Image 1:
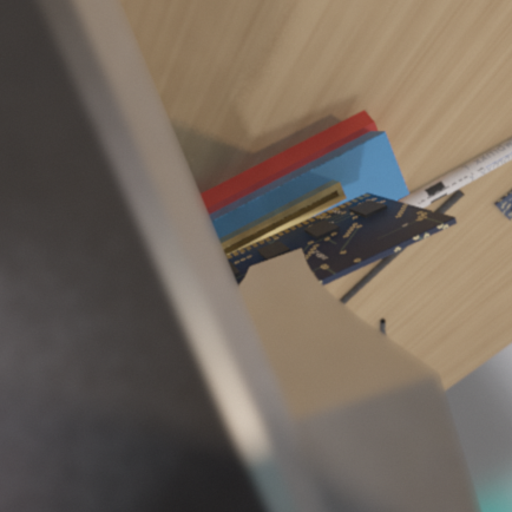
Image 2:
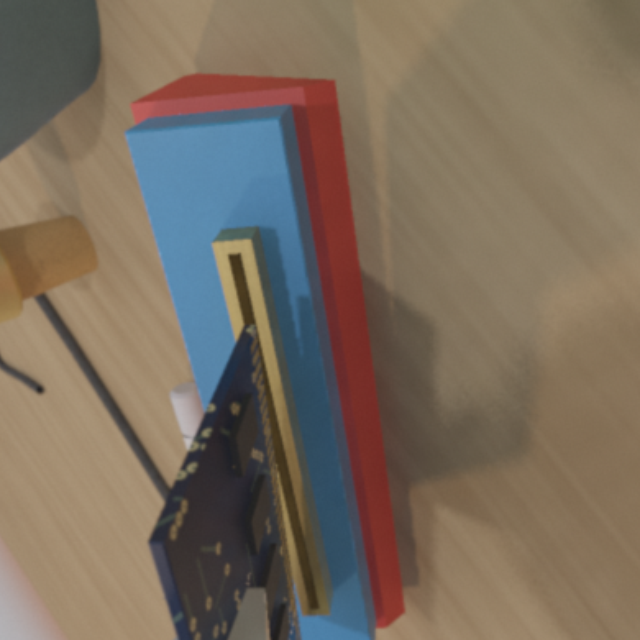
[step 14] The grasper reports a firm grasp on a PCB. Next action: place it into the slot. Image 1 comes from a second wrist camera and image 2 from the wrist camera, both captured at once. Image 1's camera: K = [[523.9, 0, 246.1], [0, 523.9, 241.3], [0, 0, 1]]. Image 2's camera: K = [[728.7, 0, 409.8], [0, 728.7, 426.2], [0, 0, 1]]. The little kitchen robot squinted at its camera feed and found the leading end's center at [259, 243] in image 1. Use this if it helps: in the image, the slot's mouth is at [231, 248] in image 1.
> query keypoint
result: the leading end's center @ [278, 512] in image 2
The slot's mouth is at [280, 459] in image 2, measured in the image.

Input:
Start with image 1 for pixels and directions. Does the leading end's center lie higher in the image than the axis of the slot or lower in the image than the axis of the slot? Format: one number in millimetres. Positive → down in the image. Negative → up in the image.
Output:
-2.4

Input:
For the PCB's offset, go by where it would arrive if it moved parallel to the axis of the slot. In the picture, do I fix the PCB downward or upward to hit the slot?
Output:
Fix it downward in the picture.
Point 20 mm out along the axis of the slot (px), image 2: [259, 539]
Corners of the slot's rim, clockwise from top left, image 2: [228, 261], [242, 260], [318, 605], [308, 605]
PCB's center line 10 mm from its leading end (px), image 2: [267, 556]
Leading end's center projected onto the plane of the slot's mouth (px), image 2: [282, 495]
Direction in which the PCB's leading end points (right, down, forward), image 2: [0.03, -0.59, 0.81]
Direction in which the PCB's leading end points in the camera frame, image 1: [-0.24, -0.22, 0.95]
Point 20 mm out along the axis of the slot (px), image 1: [243, 266]

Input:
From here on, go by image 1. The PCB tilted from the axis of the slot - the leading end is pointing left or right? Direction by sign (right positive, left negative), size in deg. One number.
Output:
-4

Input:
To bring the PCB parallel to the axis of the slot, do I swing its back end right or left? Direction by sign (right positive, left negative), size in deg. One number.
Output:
-4
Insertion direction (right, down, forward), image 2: [0.01, -0.54, 0.84]
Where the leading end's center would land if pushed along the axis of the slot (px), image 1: [256, 239]

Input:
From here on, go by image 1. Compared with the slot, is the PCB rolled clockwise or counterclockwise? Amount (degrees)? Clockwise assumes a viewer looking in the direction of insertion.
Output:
5° clockwise

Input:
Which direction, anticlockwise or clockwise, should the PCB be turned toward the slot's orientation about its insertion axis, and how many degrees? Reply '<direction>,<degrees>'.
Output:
anticlockwise,5

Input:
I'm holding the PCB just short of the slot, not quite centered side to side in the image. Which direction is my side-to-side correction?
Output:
Leftward.
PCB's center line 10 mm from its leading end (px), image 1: [268, 251]
